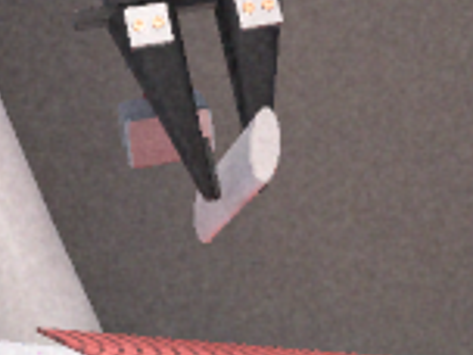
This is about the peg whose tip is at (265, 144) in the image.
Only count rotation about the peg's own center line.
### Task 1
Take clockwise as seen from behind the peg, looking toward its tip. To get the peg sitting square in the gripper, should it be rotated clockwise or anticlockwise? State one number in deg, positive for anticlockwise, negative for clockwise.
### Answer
-15

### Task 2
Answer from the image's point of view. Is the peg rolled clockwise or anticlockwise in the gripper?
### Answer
clockwise
